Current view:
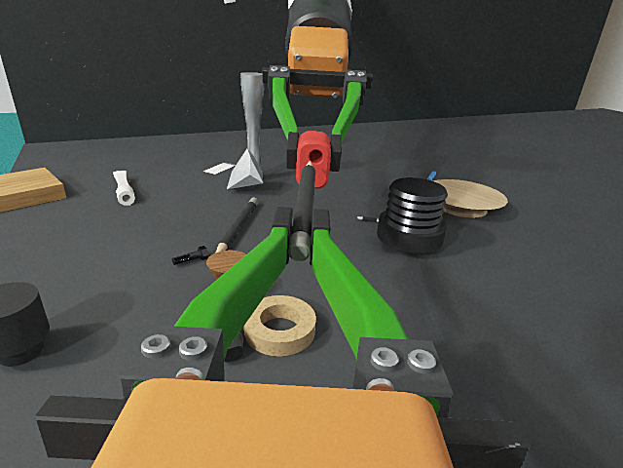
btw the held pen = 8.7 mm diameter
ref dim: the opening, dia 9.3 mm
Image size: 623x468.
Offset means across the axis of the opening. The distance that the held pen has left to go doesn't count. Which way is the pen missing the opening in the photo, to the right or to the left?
It's missing it to the left.
